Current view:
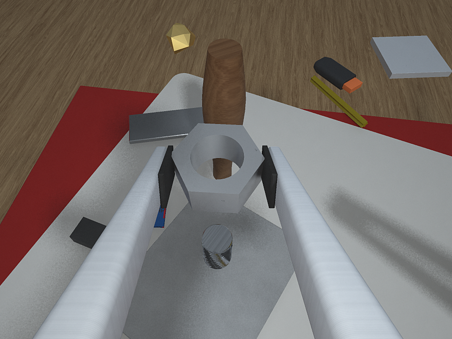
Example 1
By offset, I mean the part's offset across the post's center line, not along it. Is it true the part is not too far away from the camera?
Yes
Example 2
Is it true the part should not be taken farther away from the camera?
No
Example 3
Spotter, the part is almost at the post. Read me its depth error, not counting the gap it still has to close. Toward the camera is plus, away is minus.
+3.6 mm
